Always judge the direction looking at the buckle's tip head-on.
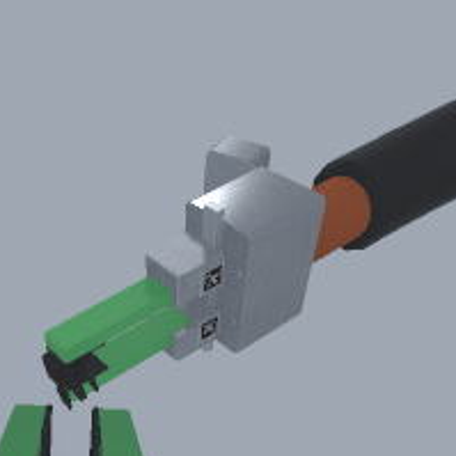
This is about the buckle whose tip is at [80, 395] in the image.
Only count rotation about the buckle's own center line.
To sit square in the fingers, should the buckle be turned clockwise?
yes

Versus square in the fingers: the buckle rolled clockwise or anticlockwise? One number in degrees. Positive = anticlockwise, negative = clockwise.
+23
